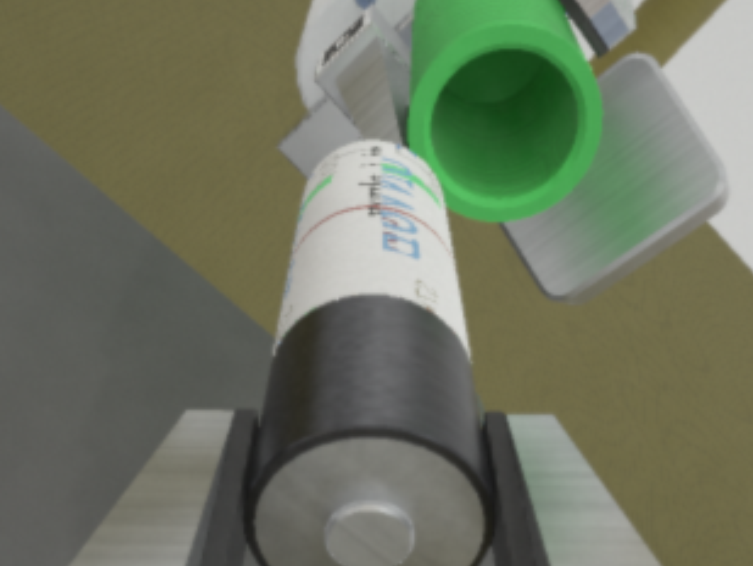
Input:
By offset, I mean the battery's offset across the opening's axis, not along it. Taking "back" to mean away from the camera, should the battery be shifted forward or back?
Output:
forward
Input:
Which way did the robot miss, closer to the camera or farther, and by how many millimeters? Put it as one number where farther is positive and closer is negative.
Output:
+7.8 mm
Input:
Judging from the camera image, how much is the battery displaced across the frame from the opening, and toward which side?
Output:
19.6 mm toward the left
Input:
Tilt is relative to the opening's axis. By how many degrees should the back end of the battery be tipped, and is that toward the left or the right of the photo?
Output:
3°, toward the left.
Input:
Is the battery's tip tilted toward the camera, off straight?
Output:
No.
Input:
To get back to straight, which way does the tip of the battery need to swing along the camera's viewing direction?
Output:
Toward the camera
